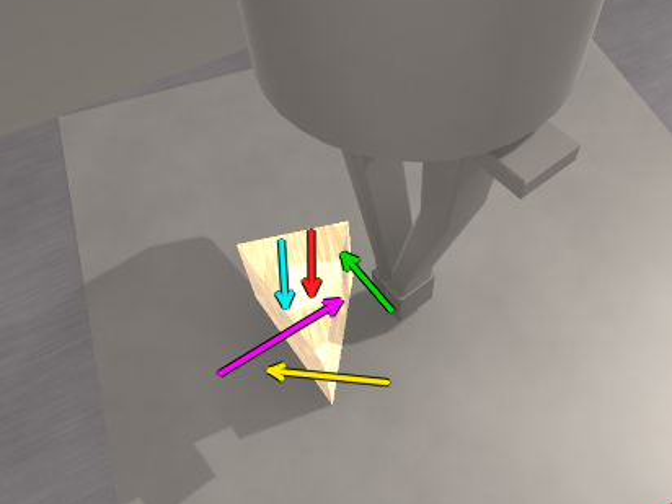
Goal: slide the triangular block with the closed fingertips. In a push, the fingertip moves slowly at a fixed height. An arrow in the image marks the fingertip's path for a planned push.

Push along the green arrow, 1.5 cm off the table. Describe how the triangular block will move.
It slides, and turns counterclockwise by about 25° (seen from above).
